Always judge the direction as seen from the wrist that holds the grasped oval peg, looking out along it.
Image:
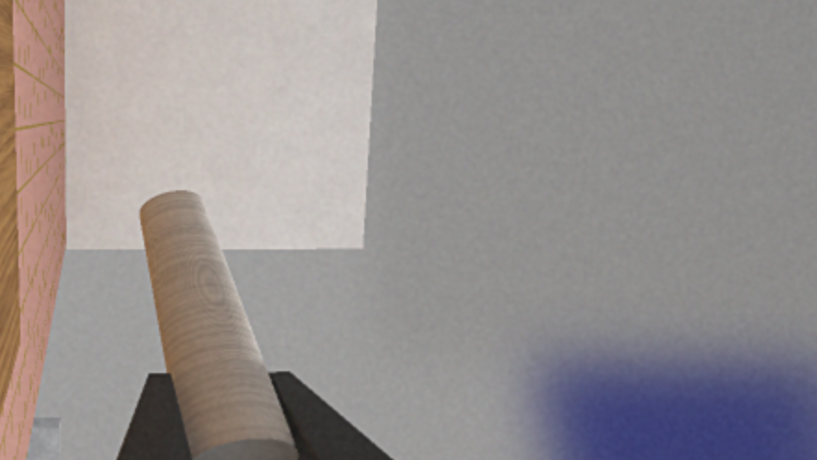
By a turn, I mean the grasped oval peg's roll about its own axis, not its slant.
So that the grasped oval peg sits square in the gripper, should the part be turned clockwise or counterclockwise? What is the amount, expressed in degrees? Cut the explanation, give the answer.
Clockwise, 14°
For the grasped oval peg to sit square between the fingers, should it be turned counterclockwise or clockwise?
Clockwise
